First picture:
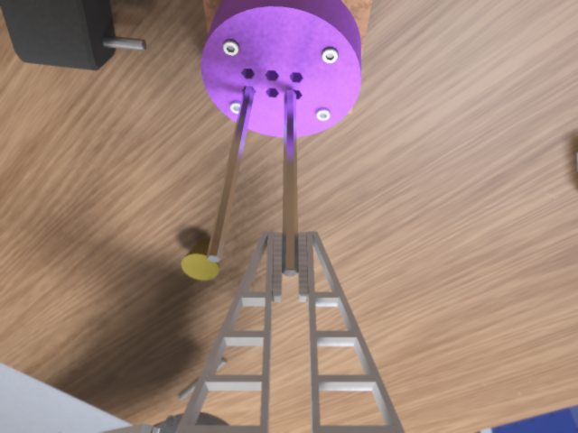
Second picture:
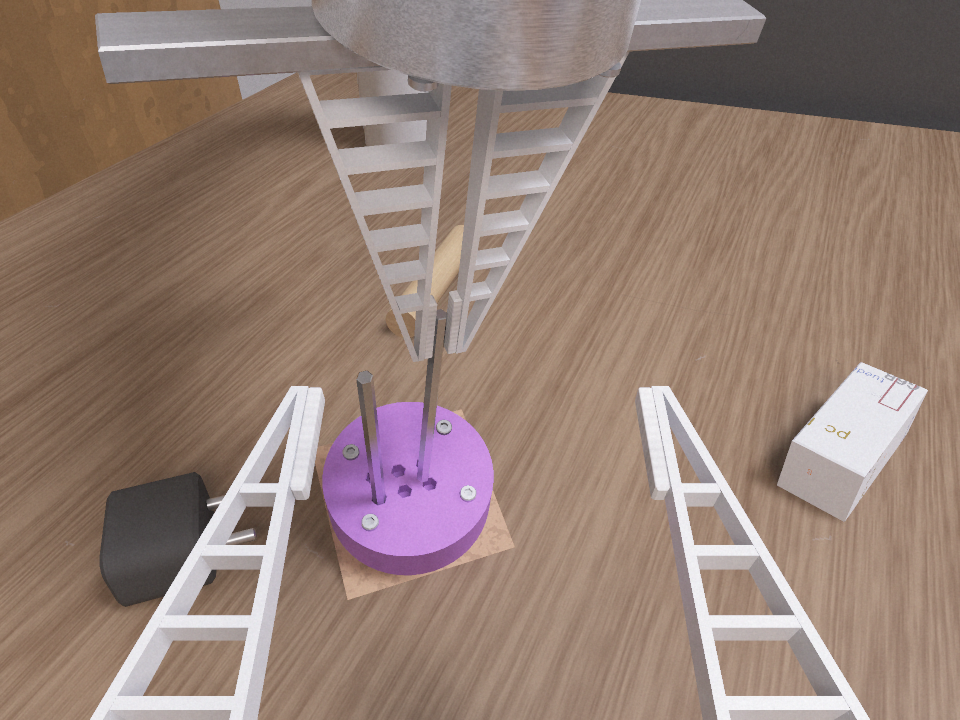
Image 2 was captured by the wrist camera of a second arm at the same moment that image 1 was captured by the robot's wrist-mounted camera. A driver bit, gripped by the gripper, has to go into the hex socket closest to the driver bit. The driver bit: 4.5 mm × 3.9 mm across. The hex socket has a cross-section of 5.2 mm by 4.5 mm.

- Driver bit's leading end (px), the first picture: [290, 94]
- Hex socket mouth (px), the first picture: [295, 94]
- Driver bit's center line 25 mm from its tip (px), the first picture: [290, 138]
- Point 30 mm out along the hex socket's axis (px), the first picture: [288, 153]
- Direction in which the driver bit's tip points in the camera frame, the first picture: [0.00, -0.78, 0.63]
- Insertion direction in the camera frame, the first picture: [0.09, -0.83, 0.55]
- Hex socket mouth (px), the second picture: [429, 483]
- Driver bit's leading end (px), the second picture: [422, 477]
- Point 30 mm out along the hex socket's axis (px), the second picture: [430, 441]
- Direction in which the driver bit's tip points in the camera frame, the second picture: [-0.12, 0.67, 0.73]
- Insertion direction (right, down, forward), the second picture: [-0.06, 0.58, 0.81]
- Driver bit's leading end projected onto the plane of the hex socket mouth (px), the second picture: [422, 480]
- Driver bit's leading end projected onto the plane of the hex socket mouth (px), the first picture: [290, 90]
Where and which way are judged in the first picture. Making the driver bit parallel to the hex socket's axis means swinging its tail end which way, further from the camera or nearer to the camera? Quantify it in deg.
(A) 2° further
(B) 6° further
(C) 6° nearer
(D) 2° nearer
B
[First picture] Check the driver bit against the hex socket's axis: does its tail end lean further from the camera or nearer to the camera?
Nearer
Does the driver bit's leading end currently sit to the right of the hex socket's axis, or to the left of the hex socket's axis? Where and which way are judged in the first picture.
Left
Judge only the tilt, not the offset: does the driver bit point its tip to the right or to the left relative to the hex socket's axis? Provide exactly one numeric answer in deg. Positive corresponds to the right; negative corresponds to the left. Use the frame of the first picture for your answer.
-5
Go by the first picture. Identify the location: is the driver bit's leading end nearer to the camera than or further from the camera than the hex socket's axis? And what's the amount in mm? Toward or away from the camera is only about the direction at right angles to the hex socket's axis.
1.9 mm nearer
